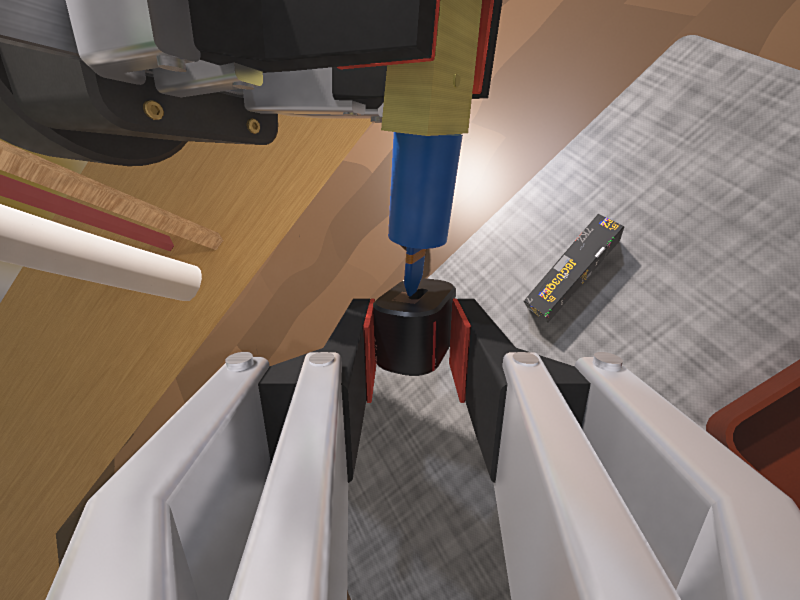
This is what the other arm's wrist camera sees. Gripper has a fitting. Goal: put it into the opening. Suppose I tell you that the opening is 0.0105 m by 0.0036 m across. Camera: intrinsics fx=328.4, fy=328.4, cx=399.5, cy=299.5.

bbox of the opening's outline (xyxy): [408, 288, 427, 299]
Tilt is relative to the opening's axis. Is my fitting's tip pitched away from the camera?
Yes.
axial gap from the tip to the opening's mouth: 0.0004 m
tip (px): [411, 293]
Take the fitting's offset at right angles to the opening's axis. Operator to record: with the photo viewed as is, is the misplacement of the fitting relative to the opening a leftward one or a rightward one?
Leftward
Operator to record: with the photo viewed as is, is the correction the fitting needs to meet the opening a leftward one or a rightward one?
Rightward
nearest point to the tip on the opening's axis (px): [418, 292]
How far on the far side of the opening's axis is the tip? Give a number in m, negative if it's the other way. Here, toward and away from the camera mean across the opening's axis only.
-0.0007
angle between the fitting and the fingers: 94.4 degrees
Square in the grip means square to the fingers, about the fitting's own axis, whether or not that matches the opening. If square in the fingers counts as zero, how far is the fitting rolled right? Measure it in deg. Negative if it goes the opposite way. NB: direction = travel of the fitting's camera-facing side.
0.6
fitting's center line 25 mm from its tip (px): [420, 211]
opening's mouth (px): [418, 293]
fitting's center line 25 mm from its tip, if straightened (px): [412, 208]
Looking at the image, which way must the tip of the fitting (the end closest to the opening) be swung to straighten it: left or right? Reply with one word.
right
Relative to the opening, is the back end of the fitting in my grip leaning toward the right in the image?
Yes
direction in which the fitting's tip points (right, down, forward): [-0.07, 0.86, 0.51]
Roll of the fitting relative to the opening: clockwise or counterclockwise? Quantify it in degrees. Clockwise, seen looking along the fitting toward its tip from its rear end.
7.9 degrees clockwise
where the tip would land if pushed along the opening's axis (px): [411, 294]
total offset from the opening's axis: 0.0022 m
